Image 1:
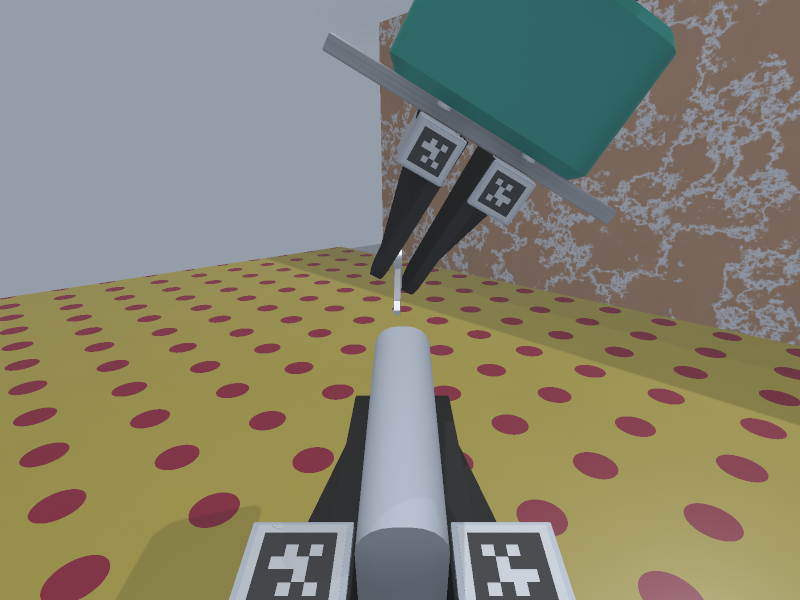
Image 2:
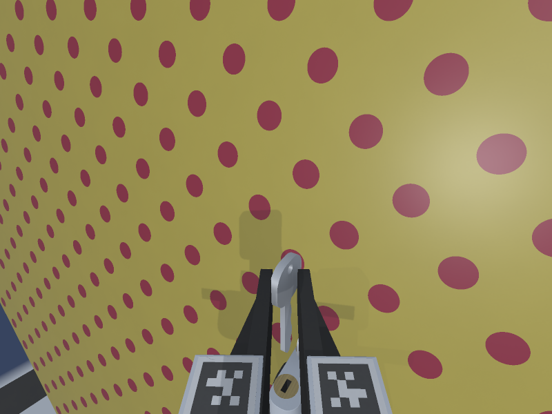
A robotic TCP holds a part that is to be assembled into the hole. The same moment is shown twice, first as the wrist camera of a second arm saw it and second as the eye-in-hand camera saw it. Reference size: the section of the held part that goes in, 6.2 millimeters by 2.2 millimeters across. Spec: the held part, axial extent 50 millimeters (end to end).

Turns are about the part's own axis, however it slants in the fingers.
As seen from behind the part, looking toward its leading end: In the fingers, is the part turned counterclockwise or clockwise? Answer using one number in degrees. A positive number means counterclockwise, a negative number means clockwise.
-29
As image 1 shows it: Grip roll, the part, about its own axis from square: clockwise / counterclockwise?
counterclockwise
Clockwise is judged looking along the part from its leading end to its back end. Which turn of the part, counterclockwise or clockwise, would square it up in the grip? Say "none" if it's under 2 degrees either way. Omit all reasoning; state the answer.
clockwise
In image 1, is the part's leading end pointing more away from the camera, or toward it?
toward
